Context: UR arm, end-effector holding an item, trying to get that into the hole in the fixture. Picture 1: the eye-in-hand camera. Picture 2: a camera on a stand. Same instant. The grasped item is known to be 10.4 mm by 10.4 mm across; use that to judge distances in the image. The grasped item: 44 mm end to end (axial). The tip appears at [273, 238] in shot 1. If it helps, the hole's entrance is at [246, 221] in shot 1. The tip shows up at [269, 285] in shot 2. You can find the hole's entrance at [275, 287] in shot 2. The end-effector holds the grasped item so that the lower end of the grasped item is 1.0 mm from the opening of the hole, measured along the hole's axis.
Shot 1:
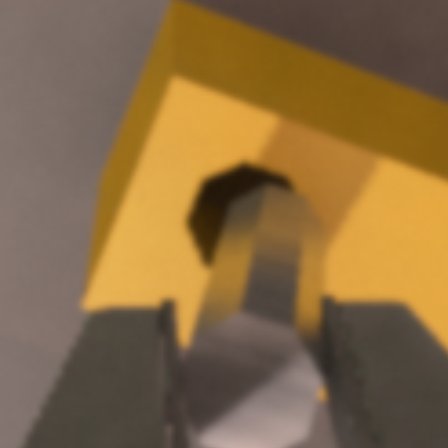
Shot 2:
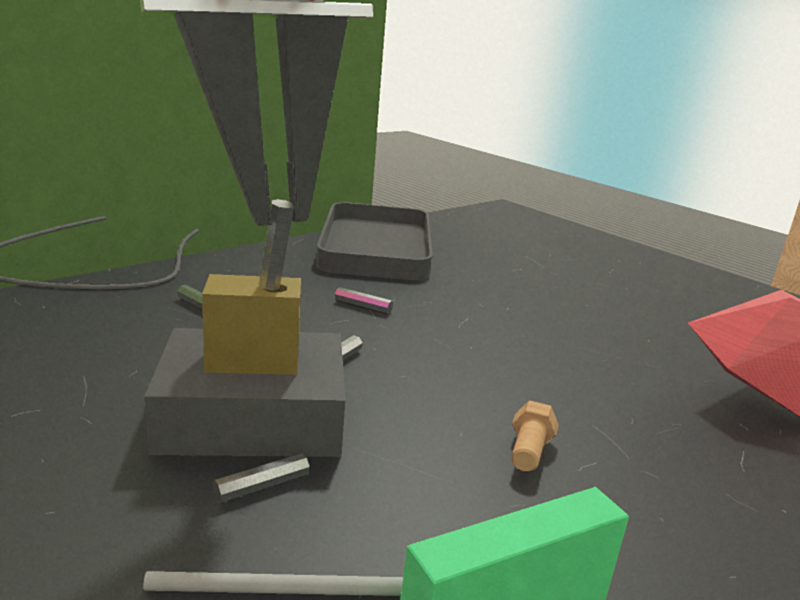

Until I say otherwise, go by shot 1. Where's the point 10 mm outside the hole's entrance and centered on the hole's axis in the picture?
[251, 255]
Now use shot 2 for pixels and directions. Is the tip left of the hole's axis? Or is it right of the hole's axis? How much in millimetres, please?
Left, 3.1 mm
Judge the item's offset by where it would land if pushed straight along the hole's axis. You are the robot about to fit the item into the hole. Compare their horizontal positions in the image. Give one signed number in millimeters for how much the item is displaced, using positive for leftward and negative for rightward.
+3.1 mm
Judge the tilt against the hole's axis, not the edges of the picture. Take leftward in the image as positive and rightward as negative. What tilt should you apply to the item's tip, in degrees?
-8°
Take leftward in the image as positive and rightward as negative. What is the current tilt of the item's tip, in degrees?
8°
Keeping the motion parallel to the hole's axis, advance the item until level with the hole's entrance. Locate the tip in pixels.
[269, 287]
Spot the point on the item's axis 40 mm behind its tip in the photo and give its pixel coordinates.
[281, 211]
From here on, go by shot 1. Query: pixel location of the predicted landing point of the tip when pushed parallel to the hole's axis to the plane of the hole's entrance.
[272, 235]
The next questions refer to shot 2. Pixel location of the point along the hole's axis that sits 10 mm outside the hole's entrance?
[275, 269]
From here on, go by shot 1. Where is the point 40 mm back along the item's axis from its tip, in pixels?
[251, 368]
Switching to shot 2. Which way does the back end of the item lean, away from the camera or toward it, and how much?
Toward the camera, 3 degrees.
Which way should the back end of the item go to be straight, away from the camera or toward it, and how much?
Away from the camera, 3 degrees.
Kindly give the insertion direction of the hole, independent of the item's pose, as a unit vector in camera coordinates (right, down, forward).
[-0.09, 0.91, 0.40]
